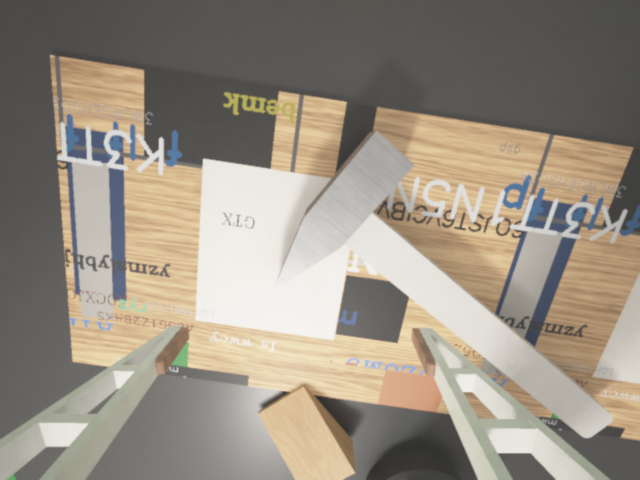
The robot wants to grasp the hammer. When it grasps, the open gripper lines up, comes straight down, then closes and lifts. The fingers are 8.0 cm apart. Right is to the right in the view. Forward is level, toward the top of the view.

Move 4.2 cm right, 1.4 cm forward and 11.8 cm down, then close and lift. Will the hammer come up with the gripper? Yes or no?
No
